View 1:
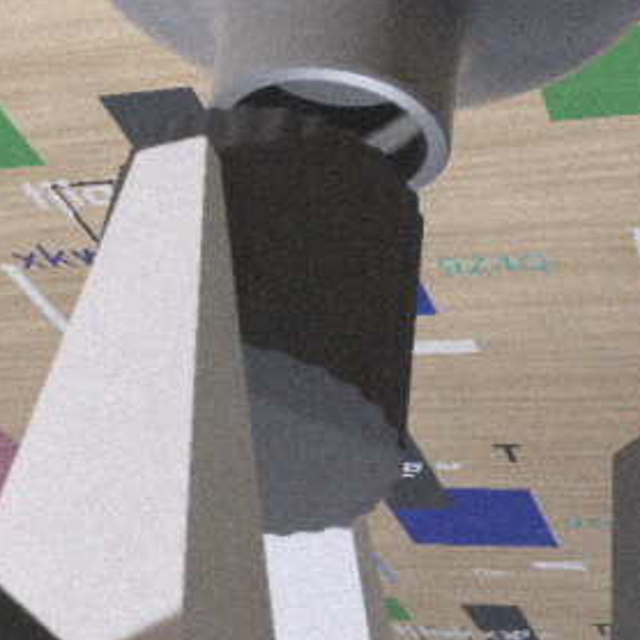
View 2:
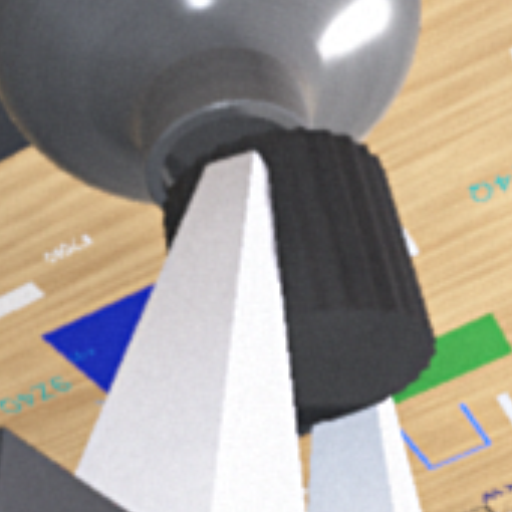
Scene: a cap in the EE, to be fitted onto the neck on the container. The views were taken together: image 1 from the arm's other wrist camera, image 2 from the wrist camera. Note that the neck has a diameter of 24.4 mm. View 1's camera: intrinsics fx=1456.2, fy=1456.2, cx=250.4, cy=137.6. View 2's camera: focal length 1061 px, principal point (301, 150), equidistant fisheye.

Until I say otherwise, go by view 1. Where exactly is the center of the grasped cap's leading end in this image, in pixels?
(267, 216)

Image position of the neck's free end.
(325, 141)

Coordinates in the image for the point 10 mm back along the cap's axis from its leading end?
(252, 298)

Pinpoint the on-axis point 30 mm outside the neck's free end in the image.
(283, 426)

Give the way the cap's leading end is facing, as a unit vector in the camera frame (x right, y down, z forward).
[0.15, -0.71, 0.69]

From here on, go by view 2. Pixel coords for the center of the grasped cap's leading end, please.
(275, 202)

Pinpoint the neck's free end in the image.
(234, 172)

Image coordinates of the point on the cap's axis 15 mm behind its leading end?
(297, 299)

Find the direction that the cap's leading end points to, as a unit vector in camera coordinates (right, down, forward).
[-0.19, -0.77, 0.61]

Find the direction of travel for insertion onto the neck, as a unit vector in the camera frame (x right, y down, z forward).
[-0.18, -0.65, 0.73]

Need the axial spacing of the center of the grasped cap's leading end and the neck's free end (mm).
8.5 mm

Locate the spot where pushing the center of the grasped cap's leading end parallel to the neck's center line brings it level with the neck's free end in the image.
(265, 159)

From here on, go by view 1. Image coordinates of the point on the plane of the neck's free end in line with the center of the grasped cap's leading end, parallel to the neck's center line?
(280, 143)

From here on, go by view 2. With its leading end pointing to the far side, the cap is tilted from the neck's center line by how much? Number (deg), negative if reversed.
-9.4

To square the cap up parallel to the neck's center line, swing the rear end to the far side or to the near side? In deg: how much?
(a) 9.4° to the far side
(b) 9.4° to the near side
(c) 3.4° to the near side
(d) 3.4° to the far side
b

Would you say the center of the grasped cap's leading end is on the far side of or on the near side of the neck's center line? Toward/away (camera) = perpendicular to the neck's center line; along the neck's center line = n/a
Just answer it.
Near side

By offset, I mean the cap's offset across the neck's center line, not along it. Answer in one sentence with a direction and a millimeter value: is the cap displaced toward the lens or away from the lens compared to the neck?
It is displaced 1.1 mm toward the lens.

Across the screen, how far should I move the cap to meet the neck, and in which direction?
4.5 mm to the left

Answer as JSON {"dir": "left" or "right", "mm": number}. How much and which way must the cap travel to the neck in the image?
{"dir": "left", "mm": 4.5}
